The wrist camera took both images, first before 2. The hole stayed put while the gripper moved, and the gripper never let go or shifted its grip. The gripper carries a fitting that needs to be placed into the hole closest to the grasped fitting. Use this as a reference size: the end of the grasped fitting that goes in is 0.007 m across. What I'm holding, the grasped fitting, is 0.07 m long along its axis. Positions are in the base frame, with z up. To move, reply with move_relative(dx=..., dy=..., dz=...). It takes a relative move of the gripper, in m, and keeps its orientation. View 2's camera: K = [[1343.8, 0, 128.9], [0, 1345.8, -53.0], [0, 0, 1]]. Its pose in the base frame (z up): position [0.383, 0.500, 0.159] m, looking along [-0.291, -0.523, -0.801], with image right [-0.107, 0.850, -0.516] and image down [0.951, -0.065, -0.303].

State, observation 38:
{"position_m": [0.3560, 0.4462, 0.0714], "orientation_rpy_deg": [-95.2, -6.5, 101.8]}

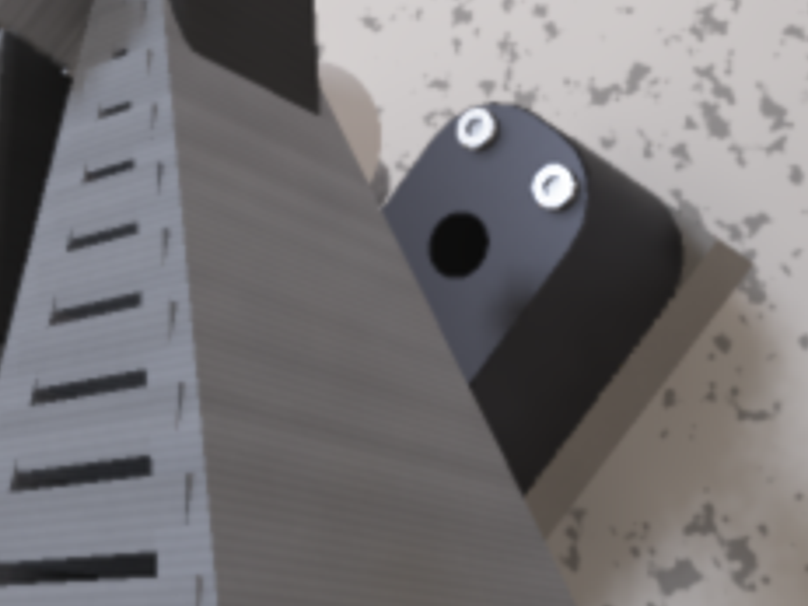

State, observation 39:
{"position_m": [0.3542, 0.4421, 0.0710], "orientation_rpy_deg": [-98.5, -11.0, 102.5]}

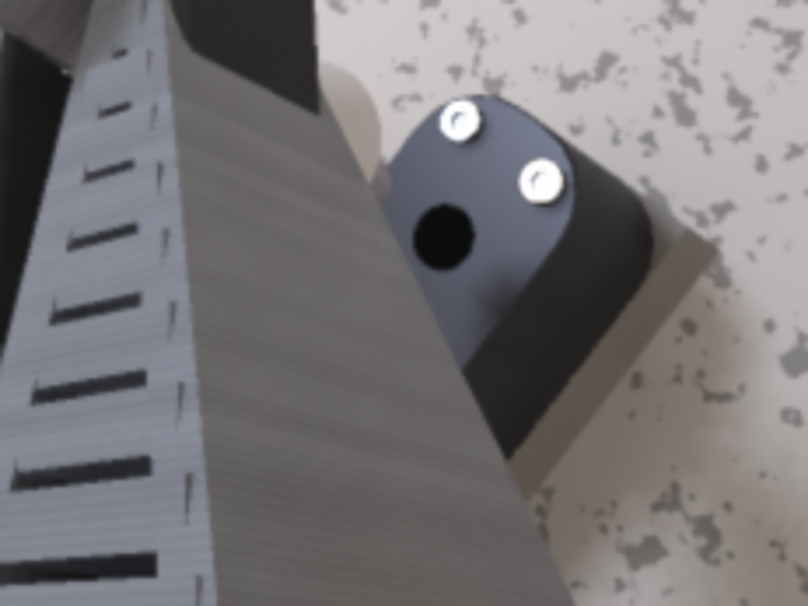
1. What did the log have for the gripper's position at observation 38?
[0.3560, 0.4462, 0.0714]
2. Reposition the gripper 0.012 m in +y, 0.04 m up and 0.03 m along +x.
move_relative(dx=0.0300, dy=0.0120, dz=0.0400)
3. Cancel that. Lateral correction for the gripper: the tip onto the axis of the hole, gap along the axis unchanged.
move_relative(dx=0.0003, dy=-0.0014, dz=-0.0002)
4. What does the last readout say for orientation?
[-98.5, -11.0, 102.5]
